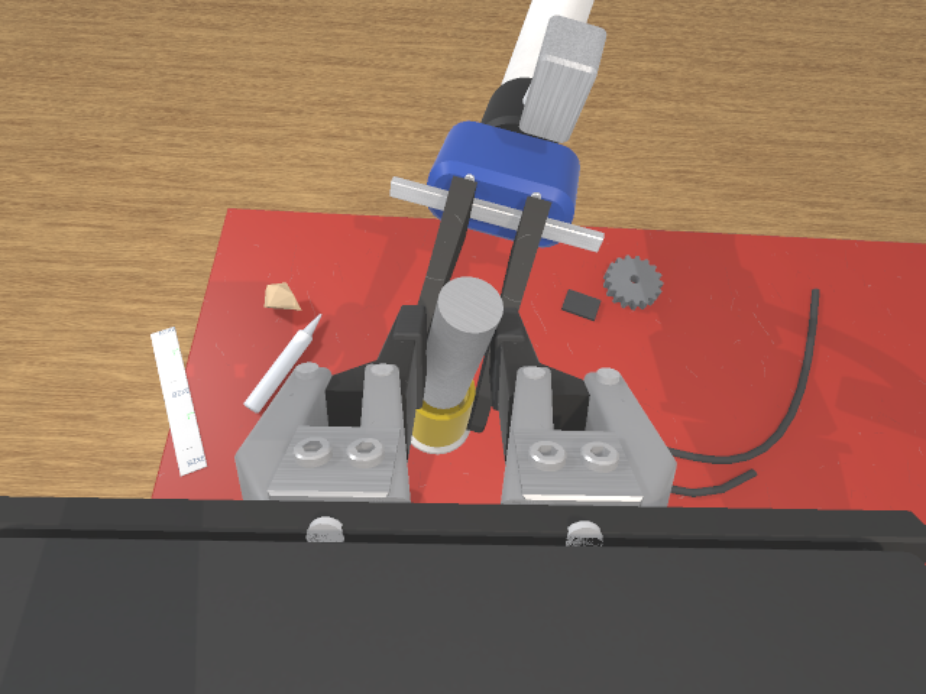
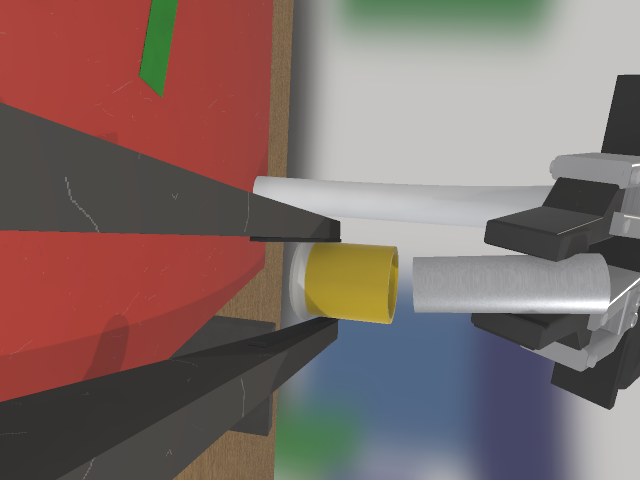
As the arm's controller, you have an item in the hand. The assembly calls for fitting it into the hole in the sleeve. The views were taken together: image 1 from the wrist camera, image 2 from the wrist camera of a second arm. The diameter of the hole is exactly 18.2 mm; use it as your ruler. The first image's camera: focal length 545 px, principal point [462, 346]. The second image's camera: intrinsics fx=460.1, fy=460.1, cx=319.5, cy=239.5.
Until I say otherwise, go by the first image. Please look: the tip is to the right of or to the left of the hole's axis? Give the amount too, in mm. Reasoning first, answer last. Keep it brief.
Tip at [442, 385], hole at [441, 388]
Gap along the axis ≈ 5.9 mm
Pushed straight in, it lands at [441, 393]
Its miss has a component of 0.7 px to the right
Scale that way ≈ 3.04 px/mm
Offset = 0.7 / 3.04 = 0.2 mm
Answer: Right, 0.2 mm
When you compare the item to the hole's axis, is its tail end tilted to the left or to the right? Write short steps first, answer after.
Tip at [442, 385]
30 mm back along its center line: [458, 340]
If it were straight, that would be at [449, 334]
The difference has a component of 9.4 px to the right
At about 3.68 px/mm, that's 9.4 / 3.68 = 2.6 mm
Its tail end leans asin(2.6 / 30) = 5° that way, so its tip points to the left
Answer: Right
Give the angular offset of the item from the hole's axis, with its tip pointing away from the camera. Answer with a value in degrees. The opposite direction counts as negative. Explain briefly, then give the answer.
Tip at [442, 385]
30 mm back along its center line: [458, 340]
If it were straight, that would be at [449, 334]
The difference has a component of 4.5 px nearer to the camera
At about 3.09 px/mm, that's 4.5 / 3.09 = 1.5 mm
Its tail end leans asin(1.5 / 30) = 3° that way, so its tip points further from the camera
Answer: 3
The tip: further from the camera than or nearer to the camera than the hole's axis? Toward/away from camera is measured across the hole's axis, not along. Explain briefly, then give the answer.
The first image: tip at [442, 385], hole at [441, 388]
The second image: tip at [414, 284], hole at [393, 285]
Let g be the gap along the axis, d the offset away from the first image's camera, and s the offset to the right in the first image
s ≈ 0.2 mm
In the first image it looks 1.1 mm out along the axis: 0.46 g + 0.89 d = 1.1
In the second image it looks 6.0 mm out along the axis: 0.99 g - 0.12 d - 0.03 s = 6.0
Solving: g = 5.8 mm, d = -1.8 mm
Answer: Nearer
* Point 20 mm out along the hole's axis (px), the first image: [445, 357]
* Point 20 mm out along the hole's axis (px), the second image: [464, 291]
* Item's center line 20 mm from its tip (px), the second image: [486, 284]
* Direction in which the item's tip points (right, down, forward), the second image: [-0.97, 0.03, 0.25]
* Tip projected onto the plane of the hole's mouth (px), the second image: [394, 282]
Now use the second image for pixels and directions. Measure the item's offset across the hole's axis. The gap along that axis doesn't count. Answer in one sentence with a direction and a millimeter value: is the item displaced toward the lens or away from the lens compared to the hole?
It is displaced 1.7 mm away from the lens.
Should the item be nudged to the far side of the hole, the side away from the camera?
No
